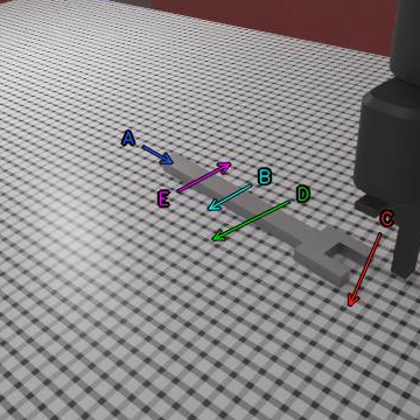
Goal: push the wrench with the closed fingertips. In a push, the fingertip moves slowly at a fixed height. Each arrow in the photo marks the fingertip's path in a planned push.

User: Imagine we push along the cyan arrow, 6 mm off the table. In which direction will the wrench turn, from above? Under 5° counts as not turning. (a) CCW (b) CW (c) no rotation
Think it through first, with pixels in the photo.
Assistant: The push goes from [250, 185] to [209, 208].
In the photo, it goes mostly left.
The center of mass is at [257, 211].
The push's line passes above the center of mass.
Pushing left, above the center of mass, turns it counterclockwise.
Answer: a
